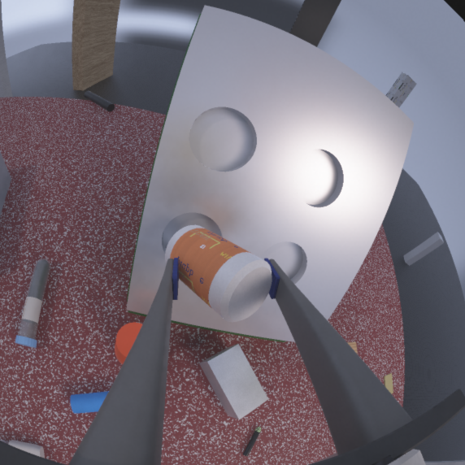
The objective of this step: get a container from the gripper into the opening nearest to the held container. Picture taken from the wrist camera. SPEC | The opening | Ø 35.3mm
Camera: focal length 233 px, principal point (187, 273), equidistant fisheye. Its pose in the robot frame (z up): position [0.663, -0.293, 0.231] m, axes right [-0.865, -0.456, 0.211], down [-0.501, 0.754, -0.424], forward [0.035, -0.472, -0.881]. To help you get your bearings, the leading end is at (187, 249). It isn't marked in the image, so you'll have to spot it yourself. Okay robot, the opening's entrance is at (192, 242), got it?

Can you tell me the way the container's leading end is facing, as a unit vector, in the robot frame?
[0.71, -0.43, -0.56]

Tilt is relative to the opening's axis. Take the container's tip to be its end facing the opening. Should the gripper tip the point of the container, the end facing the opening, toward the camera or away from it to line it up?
Away from it

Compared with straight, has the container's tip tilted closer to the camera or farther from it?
Closer to the camera.

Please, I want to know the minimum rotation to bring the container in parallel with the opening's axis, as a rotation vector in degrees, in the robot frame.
[-12, 15, -27]

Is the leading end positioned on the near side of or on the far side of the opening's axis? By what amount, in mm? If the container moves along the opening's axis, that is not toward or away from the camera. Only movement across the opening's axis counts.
near side, 2 mm

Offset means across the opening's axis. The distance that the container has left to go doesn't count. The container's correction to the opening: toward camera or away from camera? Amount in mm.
Away from camera, 2 mm.

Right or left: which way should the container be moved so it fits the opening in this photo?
right

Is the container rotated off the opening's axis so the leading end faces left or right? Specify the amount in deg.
left, 33°

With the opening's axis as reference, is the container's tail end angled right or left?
right

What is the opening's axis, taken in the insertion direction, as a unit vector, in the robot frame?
[0.27, -0.79, -0.55]

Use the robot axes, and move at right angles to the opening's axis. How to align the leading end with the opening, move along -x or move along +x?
-x
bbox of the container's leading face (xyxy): [166, 227, 205, 270]
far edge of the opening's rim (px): (191, 269)
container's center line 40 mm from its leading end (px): (241, 287)
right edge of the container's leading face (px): (205, 244)
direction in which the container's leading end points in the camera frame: [-0.54, -0.45, 0.72]
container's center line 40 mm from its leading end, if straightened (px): (185, 294)
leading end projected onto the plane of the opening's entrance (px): (187, 239)
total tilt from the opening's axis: 33°
